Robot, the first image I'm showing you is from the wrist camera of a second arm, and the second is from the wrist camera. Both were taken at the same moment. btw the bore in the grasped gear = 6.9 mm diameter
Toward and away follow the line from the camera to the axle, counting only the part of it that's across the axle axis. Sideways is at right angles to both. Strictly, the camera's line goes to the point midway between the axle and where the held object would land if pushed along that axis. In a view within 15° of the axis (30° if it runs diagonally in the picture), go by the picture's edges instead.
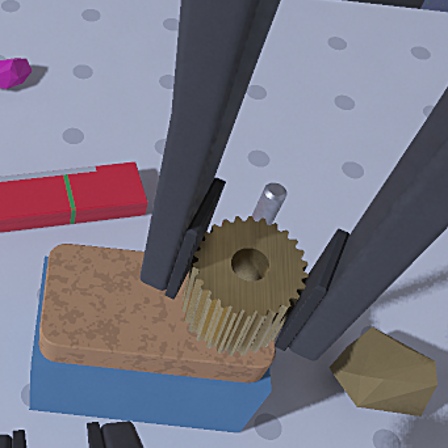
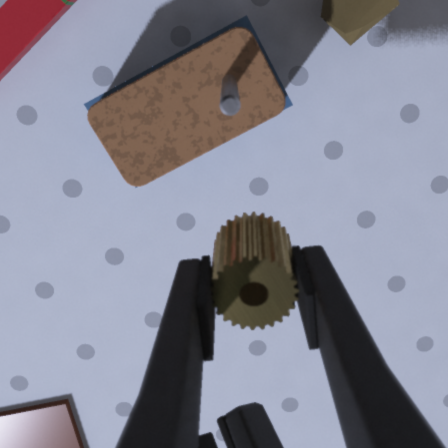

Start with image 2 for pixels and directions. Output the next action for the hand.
Swing the grasped gear's rear end 3° right and 7° to the near side, pivoting on its leading end. Move the grasped gear 2 mm left and 38 mm to the near side. Then guide it straight on.
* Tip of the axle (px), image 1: [276, 189]
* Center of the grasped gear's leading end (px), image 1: [232, 309]
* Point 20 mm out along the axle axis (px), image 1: [304, 132]
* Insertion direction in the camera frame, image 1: [-0.04, 0.53, 0.84]
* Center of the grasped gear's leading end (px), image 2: [252, 245]
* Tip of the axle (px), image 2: [230, 105]
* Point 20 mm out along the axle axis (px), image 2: [230, 120]
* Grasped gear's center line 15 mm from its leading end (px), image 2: [253, 279]
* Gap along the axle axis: 3 mm
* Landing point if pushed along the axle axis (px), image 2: [251, 240]
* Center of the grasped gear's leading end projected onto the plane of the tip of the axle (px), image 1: [228, 316]
